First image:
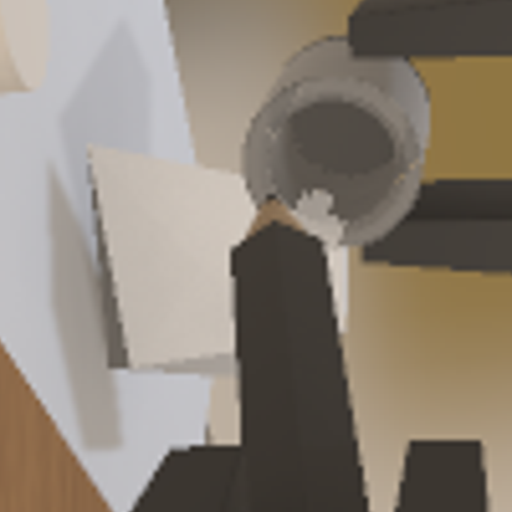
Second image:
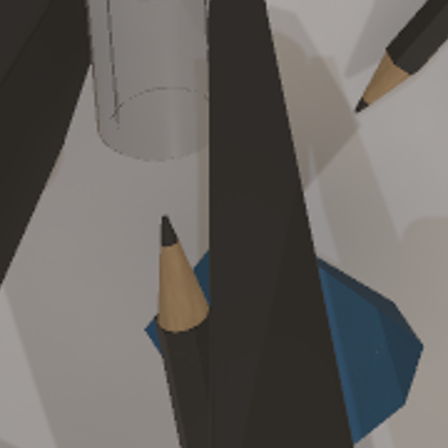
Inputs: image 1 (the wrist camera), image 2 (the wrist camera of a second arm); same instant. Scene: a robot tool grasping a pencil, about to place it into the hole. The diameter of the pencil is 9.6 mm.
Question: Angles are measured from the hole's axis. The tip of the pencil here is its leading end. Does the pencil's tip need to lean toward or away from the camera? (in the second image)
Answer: It needs to lean toward the camera.
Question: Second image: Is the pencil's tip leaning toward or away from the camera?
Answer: It's leaning away from the camera.
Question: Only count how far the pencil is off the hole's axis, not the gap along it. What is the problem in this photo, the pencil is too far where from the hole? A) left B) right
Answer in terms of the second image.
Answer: A
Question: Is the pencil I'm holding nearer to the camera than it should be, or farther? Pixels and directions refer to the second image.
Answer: It's farther than it should be.
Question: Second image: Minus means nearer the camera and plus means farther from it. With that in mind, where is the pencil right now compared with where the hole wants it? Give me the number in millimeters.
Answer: +4.3 mm
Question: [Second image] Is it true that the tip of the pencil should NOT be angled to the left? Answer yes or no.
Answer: yes
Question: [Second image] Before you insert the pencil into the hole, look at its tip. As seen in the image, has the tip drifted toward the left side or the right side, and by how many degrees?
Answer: The left side, 6.6 degrees
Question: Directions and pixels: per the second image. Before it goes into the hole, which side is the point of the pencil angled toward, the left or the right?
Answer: It's angled toward the left.
